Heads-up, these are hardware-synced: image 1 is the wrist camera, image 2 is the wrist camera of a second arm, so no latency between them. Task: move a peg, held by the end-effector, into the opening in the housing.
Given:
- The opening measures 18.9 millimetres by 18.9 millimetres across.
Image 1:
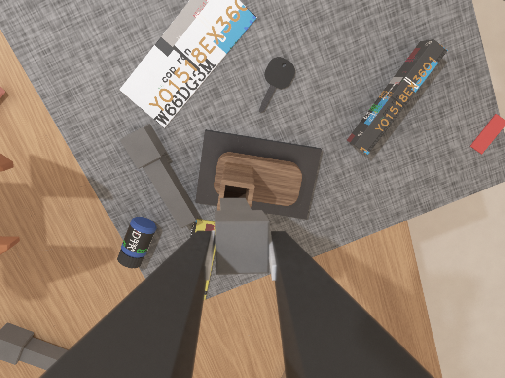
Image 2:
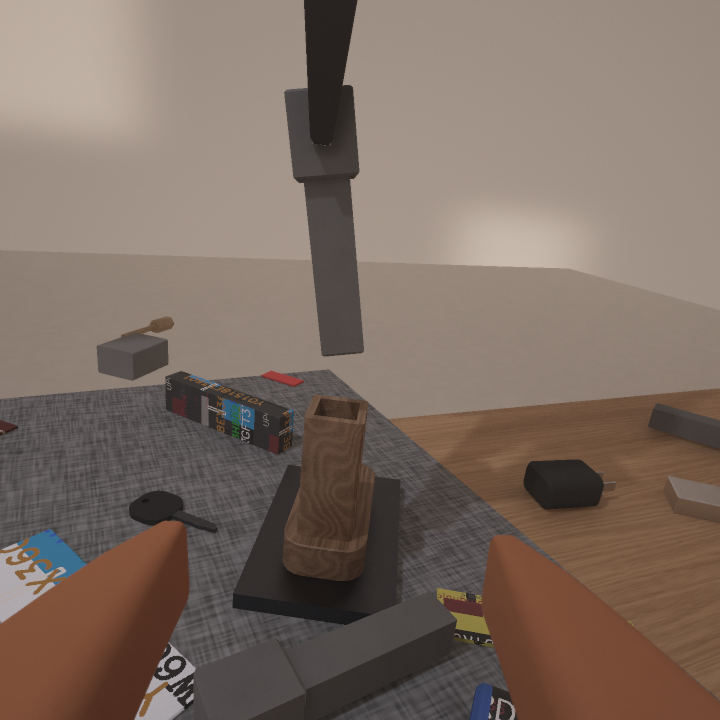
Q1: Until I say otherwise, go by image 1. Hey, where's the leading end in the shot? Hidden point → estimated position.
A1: (232, 210)
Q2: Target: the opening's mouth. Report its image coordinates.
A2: (235, 198)
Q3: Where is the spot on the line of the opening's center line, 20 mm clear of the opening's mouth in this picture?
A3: (235, 206)
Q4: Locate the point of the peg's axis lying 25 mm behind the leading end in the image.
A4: (234, 216)
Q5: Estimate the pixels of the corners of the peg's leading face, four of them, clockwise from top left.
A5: (221, 199), (243, 199), (243, 220), (221, 221)
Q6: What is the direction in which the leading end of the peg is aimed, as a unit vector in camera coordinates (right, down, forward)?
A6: [-0.10, -0.12, 0.99]
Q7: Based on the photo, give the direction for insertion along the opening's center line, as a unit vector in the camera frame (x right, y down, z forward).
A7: [-0.02, -0.29, 0.96]
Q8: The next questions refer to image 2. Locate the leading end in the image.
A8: (342, 350)
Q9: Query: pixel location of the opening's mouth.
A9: (337, 408)
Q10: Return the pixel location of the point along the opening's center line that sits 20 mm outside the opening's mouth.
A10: (341, 367)
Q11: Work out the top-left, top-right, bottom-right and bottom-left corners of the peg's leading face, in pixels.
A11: (324, 347), (359, 344), (361, 353), (324, 356)
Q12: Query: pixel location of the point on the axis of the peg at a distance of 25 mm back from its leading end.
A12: (337, 293)
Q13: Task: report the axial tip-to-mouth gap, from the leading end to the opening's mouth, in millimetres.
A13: 28.8
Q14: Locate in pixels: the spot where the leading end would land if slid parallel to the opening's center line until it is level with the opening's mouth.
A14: (337, 410)
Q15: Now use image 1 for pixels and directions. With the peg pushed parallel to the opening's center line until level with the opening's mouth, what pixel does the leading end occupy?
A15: (233, 197)
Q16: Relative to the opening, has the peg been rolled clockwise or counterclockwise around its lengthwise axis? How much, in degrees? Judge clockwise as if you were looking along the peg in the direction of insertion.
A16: 9° counterclockwise
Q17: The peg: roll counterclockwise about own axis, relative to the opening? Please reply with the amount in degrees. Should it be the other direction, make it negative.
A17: 9
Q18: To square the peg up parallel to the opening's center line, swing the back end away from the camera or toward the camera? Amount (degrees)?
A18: 10° away
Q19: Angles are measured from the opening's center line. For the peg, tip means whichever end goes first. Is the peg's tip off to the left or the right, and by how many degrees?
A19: The left, 4°
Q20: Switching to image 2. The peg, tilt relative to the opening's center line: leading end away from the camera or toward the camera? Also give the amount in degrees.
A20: 4° toward
